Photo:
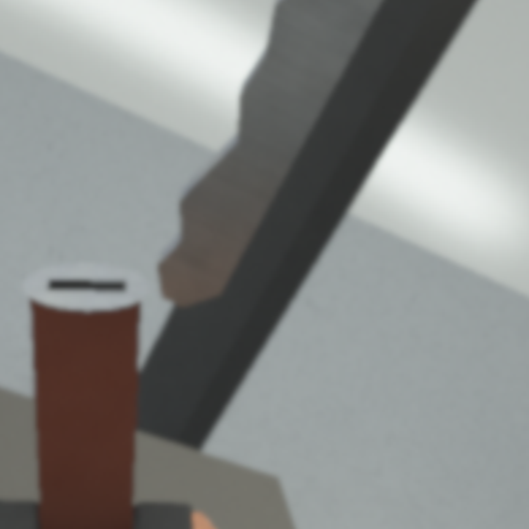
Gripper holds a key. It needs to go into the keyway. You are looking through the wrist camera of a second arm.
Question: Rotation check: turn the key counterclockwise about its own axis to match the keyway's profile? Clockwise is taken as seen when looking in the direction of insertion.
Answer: Yes
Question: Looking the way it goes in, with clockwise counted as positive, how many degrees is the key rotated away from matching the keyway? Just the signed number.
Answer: +7
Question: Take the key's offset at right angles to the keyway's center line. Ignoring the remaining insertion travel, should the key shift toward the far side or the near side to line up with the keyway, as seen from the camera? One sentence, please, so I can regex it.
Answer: It should shift toward the far side.
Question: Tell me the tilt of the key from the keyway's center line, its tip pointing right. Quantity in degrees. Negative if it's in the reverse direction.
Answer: -19
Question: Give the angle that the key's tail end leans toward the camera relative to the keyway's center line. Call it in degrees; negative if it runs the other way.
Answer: 14
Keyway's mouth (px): (86, 285)
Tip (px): (173, 295)
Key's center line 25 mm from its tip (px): (299, 43)
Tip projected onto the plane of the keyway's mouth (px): (173, 309)
